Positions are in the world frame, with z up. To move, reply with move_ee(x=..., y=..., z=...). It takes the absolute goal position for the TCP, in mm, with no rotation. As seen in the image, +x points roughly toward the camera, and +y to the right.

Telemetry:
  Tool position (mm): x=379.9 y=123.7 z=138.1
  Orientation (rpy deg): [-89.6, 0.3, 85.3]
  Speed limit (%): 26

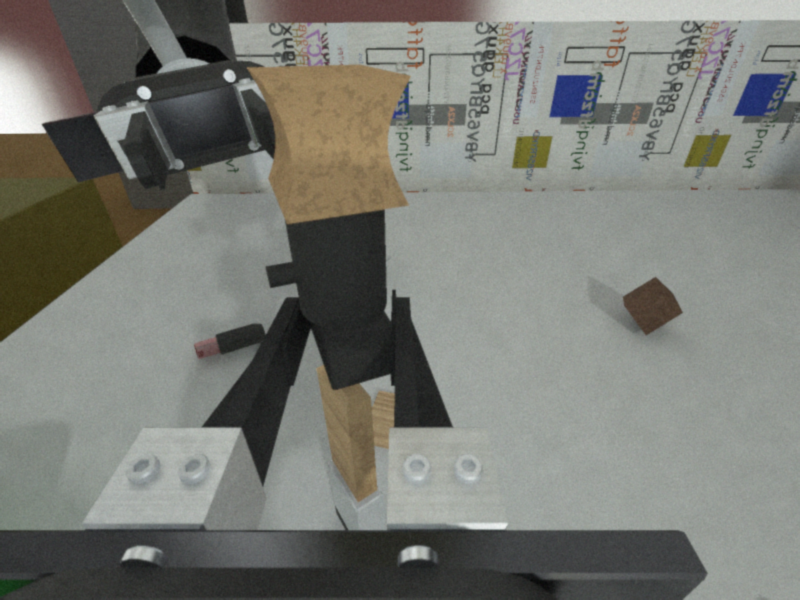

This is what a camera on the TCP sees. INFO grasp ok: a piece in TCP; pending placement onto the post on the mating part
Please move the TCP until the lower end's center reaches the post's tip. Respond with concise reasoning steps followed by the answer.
Now at x=379.9 y=123.7 z=138.1
Move by x=-5.9 y=-3.7 z=-18.1
x: 379.9 - 5.9 = 374.0
y: 123.7 - 3.7 = 120.0
z: 138.1 - 18.1 = 120.0
Final answer: move_ee(x=374.0, y=120.0, z=120.0)
